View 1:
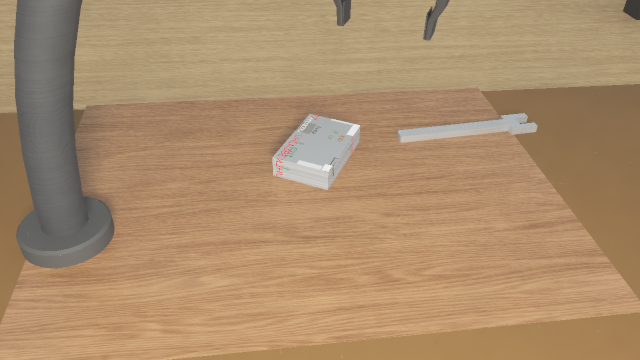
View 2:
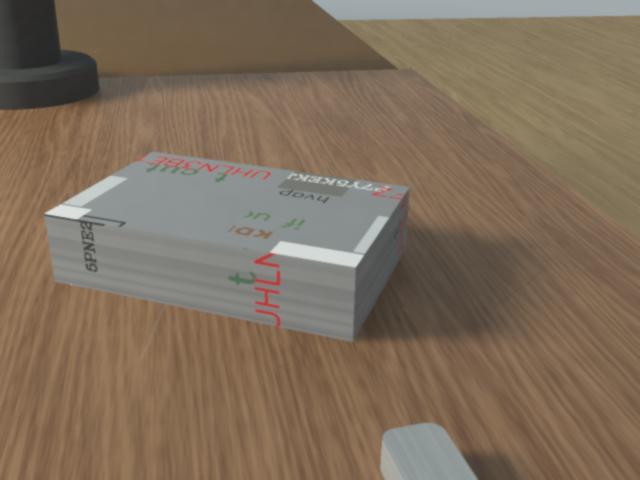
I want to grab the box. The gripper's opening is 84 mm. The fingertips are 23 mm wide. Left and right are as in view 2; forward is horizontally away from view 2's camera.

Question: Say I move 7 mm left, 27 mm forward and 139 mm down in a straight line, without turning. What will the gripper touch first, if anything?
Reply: Nothing
